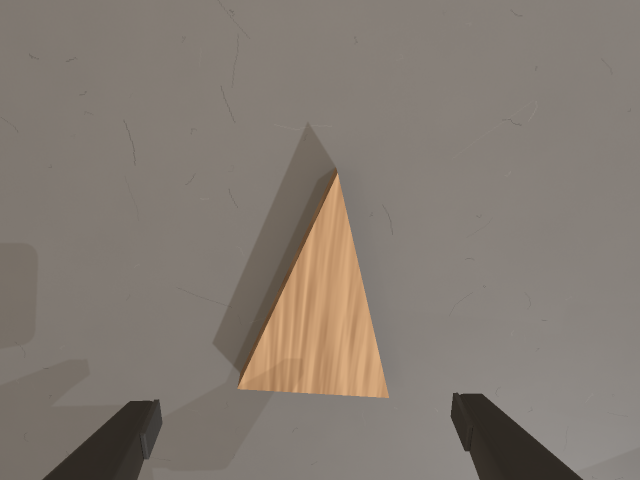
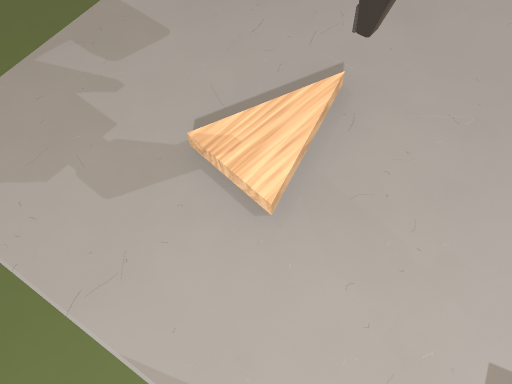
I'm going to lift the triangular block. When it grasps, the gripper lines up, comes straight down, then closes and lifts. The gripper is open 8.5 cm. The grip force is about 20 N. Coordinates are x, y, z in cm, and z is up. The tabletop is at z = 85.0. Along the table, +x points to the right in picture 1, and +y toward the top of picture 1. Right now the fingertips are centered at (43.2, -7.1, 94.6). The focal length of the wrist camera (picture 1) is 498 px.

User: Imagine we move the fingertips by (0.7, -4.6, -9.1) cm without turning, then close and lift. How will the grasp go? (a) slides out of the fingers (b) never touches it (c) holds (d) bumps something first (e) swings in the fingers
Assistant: c

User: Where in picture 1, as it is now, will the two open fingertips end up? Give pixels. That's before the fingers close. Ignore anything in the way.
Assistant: (235, 364) and (406, 361)

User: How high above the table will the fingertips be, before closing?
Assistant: 0.5 cm

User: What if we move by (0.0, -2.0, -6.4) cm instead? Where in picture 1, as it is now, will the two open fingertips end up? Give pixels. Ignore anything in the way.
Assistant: (206, 349) and (405, 345)

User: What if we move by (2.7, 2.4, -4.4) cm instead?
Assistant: (262, 271) and (496, 267)

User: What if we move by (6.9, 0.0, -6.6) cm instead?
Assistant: (370, 301) and (570, 298)

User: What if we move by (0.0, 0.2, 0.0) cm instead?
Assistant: (160, 404) and (452, 398)
